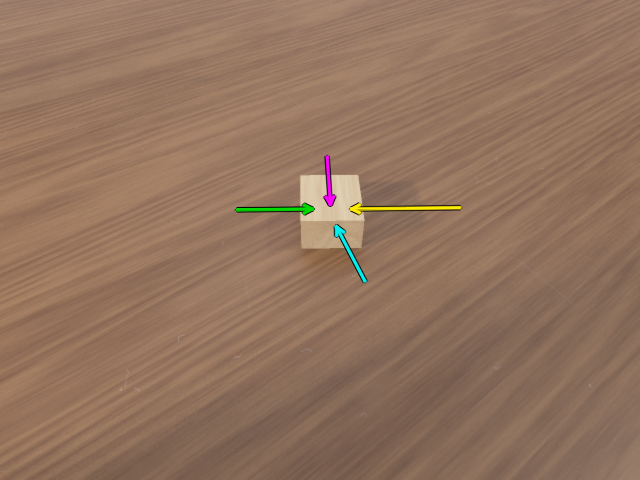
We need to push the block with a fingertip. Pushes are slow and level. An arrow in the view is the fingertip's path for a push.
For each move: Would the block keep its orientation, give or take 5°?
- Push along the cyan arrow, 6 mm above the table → Yes.
